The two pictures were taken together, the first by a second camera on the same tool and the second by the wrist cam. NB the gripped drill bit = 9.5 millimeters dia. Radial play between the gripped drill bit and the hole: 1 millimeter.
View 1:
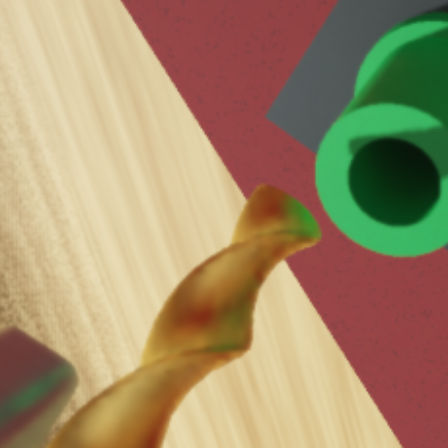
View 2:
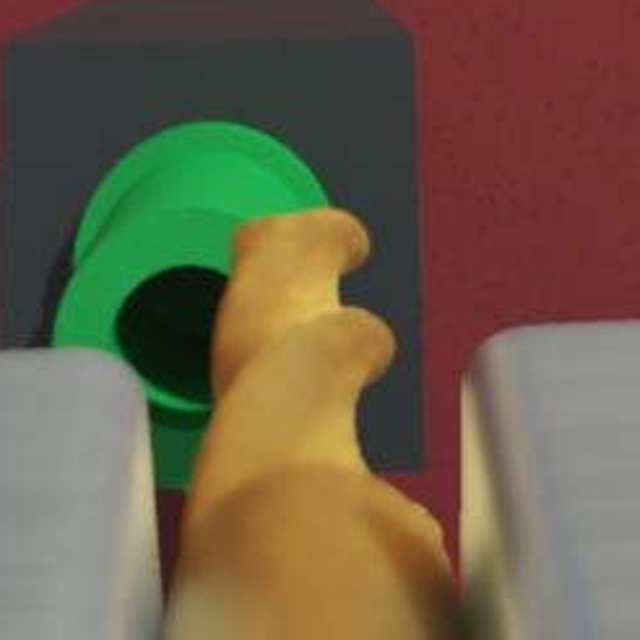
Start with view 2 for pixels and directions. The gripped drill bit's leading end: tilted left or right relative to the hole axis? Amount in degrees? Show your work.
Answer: Leading end at [298, 247]
50 mm back along its center line: [311, 565]
If it were straight, that would be at [311, 565]
The difference has a component of 0.0 px left
At about 28.34 px/mm, that's 0.0 / 28.34 = 0.0 mm
Its tail end leans asin(0.0 / 50) = 0° that way
Answer: 0°
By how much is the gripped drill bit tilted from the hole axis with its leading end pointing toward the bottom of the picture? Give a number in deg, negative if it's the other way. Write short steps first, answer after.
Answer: Leading end at [298, 247]
50 mm back along its center line: [311, 565]
If it were straight, that would be at [311, 565]
The difference has a component of 0.0 px toward the top of the picture
At about 30.23 px/mm, that's 0.0 / 30.23 = 0.0 mm
Its tail end leans asin(0.0 / 50) = 0° that way
Answer: 0
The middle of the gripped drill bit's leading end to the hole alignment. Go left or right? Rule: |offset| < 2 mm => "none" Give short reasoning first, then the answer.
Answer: Leading end at [298, 247], hole at [188, 347]
Gap along the axis ≈ 6.2 mm
Pushed straight in, it lands at [297, 228]
Its miss has a component of 108.6 px right
Scale that way ≈ 13.88 px/mm
Offset = 108.6 / 13.88 = 7.8 mm
Answer: Left
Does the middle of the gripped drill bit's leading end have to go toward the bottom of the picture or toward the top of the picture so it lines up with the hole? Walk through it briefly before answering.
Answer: Leading end at [298, 247], hole at [188, 347]
Gap along the axis ≈ 6.2 mm
Pushed straight in, it lands at [297, 228]
Its miss has a component of 118.8 px toward the top of the picture
Scale that way ≈ 14.43 px/mm
Offset = 118.8 / 14.43 = 8.2 mm
Answer: Down
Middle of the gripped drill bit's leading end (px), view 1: [288, 213]
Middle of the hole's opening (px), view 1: [394, 183]
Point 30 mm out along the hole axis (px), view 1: [320, 311]
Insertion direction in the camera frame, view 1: [0.22, -0.54, 0.81]
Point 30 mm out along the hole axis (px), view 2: [151, 516]
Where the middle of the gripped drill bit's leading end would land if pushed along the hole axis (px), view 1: [304, 191]
